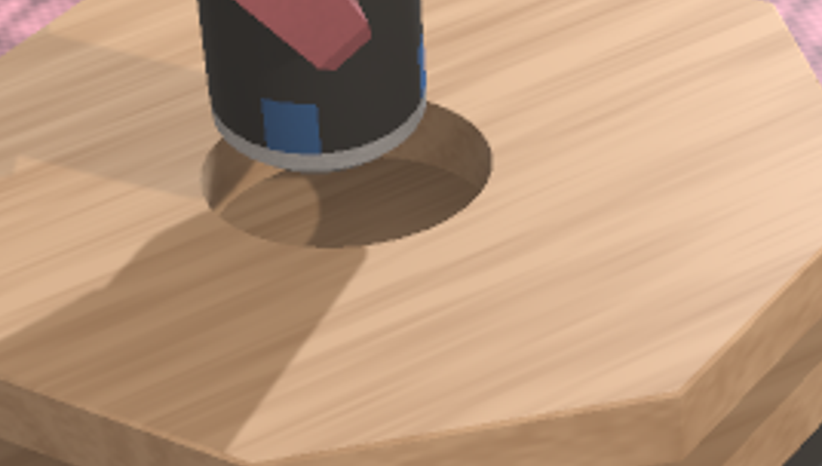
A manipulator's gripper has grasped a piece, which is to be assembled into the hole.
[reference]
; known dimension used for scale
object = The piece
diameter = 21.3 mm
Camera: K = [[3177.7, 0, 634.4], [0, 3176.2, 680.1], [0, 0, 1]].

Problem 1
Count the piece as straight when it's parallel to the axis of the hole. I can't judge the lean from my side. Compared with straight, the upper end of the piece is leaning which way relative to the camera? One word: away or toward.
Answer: toward
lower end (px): (320, 116)
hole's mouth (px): (346, 167)
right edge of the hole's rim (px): (491, 154)
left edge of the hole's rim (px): (200, 181)
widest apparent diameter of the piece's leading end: 173 px
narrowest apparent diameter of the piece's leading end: 110 px
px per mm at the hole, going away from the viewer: 5.2
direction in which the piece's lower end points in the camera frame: [0.00, 0.65, 0.76]
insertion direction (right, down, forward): [0.03, 0.76, 0.65]
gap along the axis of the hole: 6 mm
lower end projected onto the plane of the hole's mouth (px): (326, 171)
